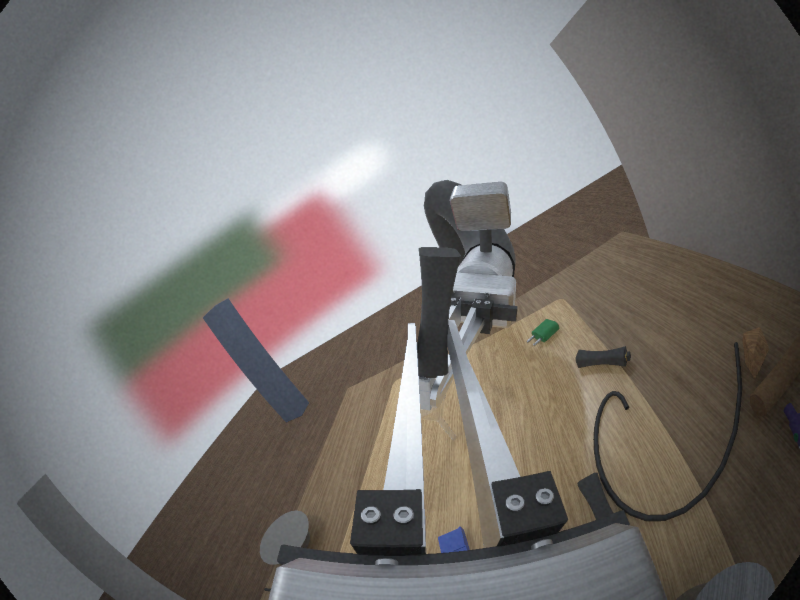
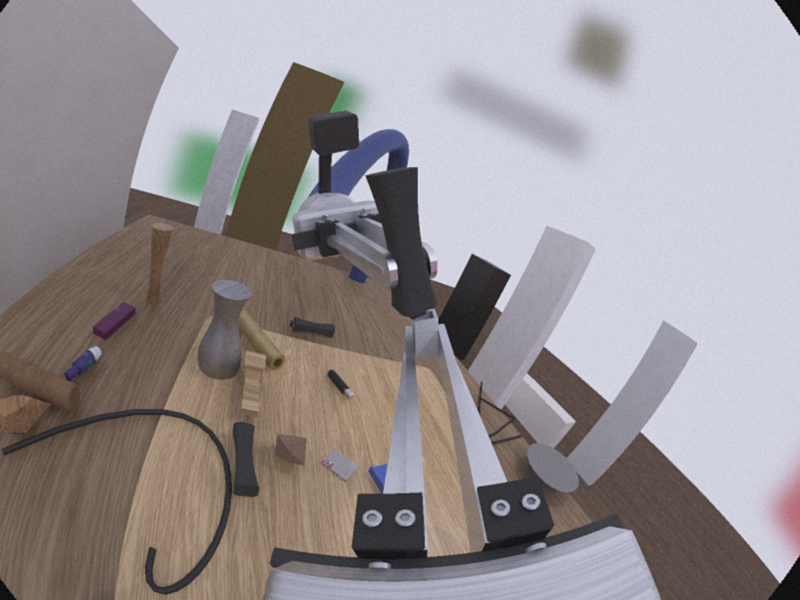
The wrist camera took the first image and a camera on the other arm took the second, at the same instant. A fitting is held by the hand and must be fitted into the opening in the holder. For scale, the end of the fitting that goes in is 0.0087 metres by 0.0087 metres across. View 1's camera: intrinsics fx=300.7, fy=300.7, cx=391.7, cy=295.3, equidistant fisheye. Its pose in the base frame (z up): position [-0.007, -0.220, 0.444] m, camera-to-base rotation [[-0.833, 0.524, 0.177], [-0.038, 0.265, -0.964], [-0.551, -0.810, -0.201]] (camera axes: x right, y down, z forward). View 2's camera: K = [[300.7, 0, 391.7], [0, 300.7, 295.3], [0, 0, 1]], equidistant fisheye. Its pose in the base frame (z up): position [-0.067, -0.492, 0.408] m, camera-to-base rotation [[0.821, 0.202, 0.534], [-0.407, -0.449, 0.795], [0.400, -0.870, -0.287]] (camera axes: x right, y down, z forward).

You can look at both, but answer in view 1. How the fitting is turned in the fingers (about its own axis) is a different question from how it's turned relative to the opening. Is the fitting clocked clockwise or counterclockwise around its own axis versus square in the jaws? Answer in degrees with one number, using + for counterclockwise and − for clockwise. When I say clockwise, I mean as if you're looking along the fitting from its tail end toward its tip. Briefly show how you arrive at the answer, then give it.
Across its tip, its midline runs from (422, 373) to (436, 373)
Square in the fingers, that would run from (422, 373) to (436, 373)
So it's rolled about 0°
Final answer: 0
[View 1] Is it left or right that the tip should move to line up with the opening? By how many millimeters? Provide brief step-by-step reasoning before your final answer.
Tip at (429, 373), opening at (422, 374)
Gap along the axis ≈ 1.2 mm
Pushed straight in, it lands at (429, 375)
Its miss has a component of 7.3 px right
Scale that way ≈ 1.67 px/mm
Offset = 7.3 / 1.67 = 4.4 mm
Final answer: Left, 4.4 mm
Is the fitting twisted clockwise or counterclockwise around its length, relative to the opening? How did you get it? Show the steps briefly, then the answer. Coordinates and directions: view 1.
Across its tip, its midline runs from (422, 373) to (436, 373)
Matched to the opening, that would run from (423, 372) to (436, 375)
So it's rolled about 21° counterclockwise
Final answer: Counterclockwise
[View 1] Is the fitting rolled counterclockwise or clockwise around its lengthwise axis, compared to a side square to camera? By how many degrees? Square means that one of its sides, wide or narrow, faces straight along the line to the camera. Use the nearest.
Counterclockwise, 7 degrees
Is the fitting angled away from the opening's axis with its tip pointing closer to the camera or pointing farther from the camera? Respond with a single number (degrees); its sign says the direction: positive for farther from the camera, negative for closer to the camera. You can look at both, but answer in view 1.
-2
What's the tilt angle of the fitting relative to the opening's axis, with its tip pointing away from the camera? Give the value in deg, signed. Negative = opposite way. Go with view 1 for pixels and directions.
-2
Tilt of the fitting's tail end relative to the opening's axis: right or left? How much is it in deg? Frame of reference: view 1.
Right, 6 degrees
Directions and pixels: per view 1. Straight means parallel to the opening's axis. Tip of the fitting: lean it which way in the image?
Right
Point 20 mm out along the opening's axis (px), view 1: (420, 346)
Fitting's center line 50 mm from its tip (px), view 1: (436, 295)
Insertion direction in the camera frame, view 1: [0.10, 0.92, 0.38]
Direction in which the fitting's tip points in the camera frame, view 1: [-0.01, 0.93, 0.37]
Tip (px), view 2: (415, 313)
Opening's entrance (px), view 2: (424, 314)
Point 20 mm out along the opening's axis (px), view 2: (422, 279)
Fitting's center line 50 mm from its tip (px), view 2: (399, 220)
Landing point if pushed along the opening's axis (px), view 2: (415, 315)
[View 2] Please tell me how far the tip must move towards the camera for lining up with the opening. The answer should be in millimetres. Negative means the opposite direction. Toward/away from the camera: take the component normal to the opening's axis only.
-0.6
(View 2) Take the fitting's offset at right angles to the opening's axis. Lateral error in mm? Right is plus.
-4.5 mm
